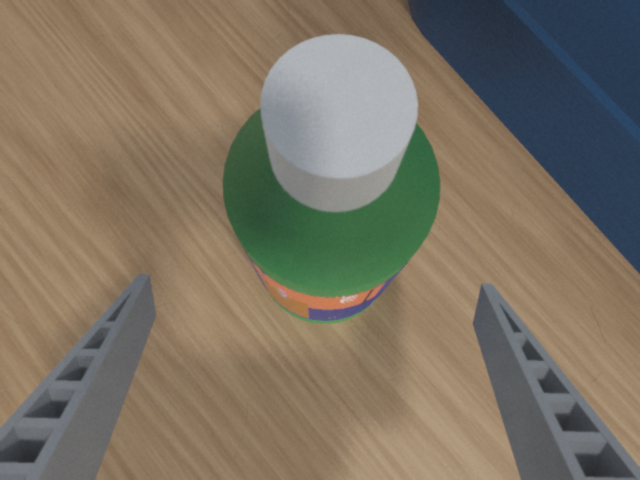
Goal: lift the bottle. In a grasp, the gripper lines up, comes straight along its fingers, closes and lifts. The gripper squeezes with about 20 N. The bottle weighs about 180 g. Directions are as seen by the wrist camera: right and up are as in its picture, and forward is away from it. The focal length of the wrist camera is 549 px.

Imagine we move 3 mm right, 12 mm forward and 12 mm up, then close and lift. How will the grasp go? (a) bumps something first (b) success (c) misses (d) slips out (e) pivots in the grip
b
